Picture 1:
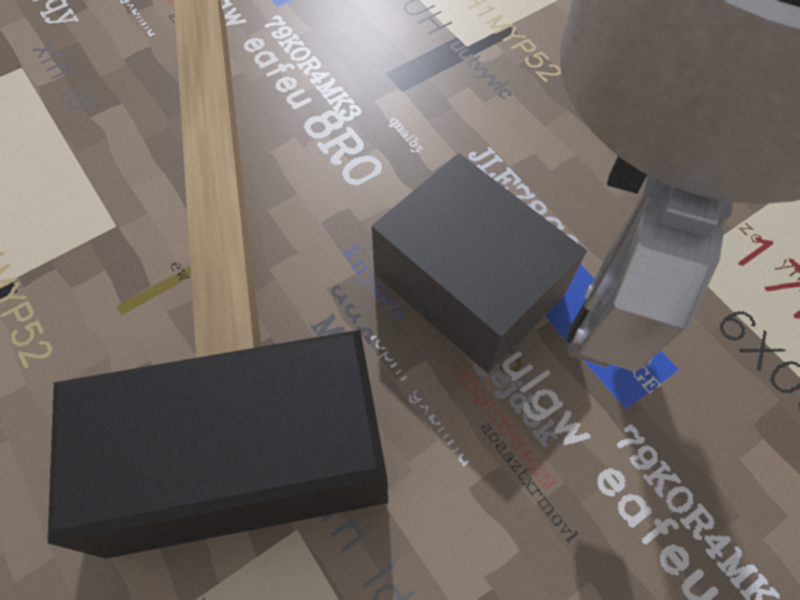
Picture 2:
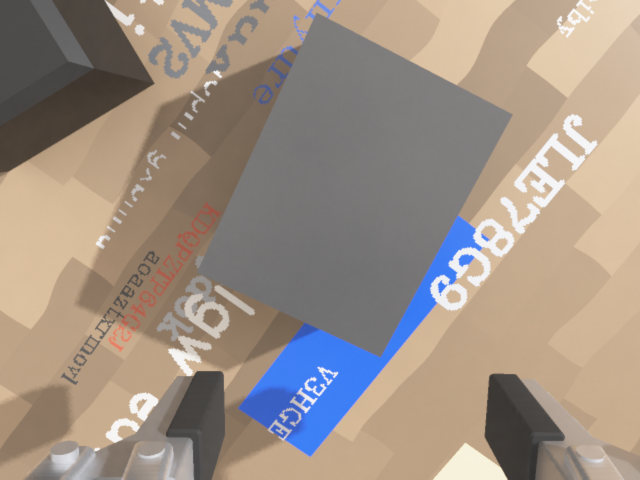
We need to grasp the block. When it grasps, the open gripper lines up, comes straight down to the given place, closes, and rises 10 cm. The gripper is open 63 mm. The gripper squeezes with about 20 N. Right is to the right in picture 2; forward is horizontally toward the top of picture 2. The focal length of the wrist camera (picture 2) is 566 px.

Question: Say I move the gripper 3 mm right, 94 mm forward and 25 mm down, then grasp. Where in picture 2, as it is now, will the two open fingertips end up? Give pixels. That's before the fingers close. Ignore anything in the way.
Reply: [239, 11] and [490, 15]

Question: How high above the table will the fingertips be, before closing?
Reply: 23 mm

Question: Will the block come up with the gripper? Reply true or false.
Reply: false

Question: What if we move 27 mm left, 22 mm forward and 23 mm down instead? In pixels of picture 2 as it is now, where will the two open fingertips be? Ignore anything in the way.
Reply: [135, 290] and [366, 292]
